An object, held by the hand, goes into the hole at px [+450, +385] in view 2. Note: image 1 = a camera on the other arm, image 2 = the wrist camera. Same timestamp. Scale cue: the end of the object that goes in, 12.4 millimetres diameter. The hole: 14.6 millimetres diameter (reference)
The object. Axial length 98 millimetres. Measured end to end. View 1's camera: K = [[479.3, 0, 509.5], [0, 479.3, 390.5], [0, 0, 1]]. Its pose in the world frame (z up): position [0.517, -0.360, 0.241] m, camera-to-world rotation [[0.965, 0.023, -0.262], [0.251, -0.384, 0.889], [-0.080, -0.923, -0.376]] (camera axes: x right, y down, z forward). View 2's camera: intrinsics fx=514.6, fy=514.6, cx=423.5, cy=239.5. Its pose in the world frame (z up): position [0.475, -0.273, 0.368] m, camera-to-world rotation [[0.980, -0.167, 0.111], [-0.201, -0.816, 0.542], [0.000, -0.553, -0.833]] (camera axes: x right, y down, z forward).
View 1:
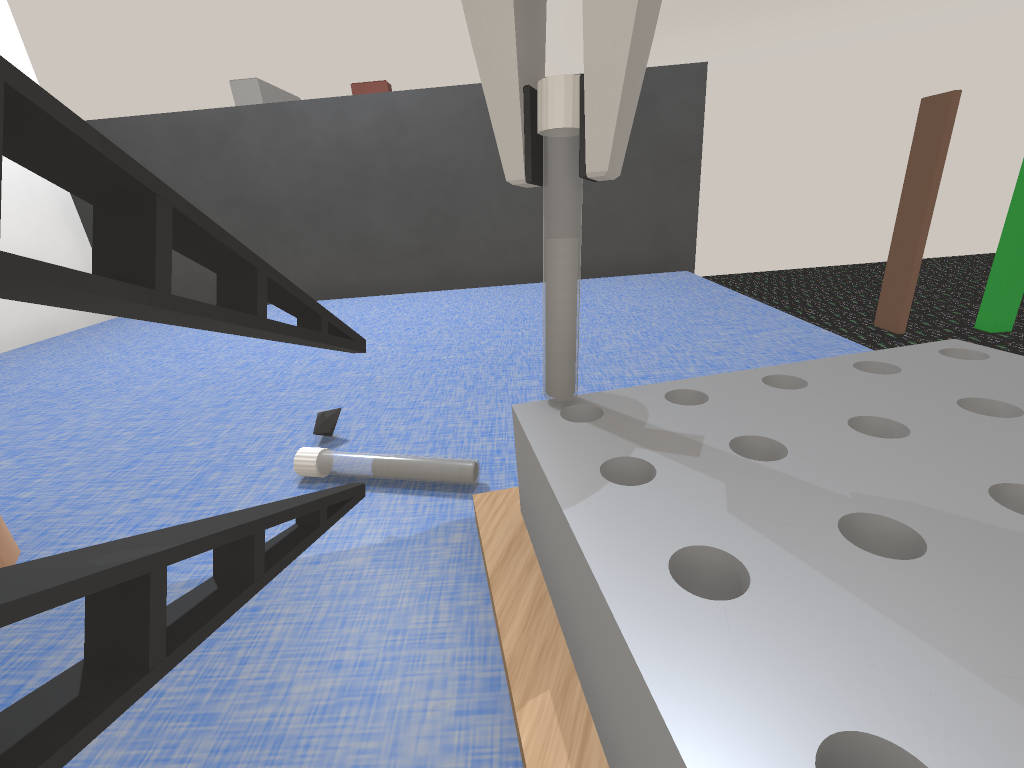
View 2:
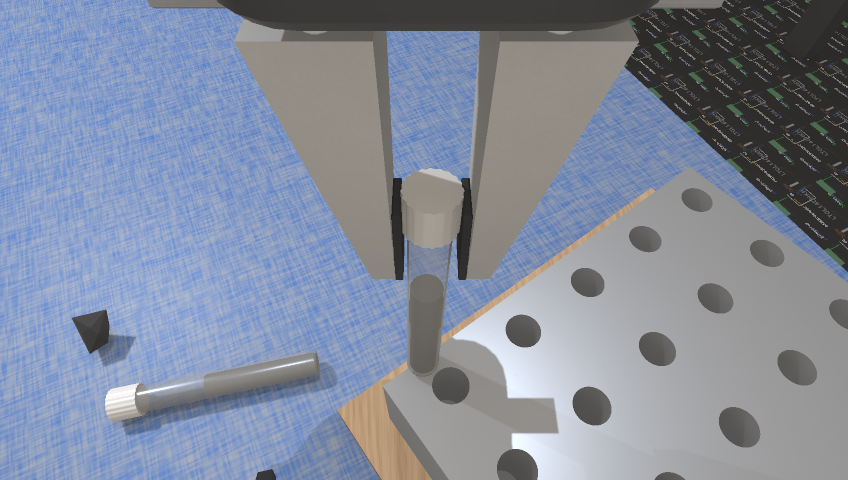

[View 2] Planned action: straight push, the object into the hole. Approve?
No. Tilt the object's rear end 4° closer to the camera, pivoting on its leading end. Shift the object 11.5 mm right and 7.8 mm closer to the camera. Then slide it straight in.
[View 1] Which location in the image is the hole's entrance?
(581, 413)
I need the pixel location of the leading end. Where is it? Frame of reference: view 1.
(560, 395)
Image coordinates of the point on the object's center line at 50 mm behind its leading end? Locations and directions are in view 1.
(561, 252)
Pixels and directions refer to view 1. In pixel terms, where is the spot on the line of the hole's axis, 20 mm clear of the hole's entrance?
(580, 356)
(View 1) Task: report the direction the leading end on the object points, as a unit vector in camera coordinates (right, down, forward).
[0.02, 0.95, 0.32]
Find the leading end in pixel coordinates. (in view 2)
(422, 362)
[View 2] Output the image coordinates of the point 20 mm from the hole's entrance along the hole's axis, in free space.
(453, 367)
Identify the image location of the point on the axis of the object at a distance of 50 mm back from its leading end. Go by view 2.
(426, 295)
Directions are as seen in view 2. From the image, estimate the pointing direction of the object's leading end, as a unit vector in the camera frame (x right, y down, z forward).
[-0.03, 0.61, 0.79]
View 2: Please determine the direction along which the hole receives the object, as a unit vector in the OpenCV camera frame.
[0.00, 0.55, 0.83]
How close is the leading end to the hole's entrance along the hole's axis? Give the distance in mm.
1.6 mm
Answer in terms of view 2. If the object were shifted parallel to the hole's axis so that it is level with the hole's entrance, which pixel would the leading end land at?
(422, 364)
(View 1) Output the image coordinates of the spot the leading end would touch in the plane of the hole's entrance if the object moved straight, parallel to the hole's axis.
(560, 399)
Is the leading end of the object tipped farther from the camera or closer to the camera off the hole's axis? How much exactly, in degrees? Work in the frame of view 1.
closer, 4°
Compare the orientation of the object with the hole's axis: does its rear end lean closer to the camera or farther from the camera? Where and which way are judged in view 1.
farther
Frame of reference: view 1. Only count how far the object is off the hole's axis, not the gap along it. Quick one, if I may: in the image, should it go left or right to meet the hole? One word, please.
right
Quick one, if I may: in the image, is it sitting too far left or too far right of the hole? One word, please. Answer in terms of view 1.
left
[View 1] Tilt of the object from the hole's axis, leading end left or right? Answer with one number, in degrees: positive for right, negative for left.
-3
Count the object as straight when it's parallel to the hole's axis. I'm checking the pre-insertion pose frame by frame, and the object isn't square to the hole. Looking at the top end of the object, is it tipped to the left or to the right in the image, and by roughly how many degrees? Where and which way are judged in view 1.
To the right, about 3°
